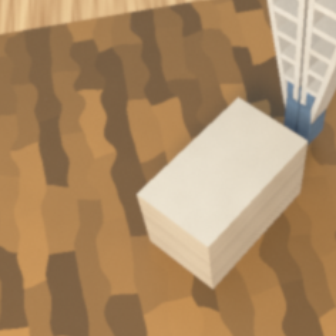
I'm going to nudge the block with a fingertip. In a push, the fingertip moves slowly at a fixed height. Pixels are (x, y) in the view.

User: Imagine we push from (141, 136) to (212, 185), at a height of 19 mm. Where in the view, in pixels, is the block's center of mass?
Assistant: (225, 193)

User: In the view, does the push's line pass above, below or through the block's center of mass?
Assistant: Through it

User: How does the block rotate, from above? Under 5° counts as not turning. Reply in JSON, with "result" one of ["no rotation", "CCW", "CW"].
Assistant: {"result": "no rotation"}
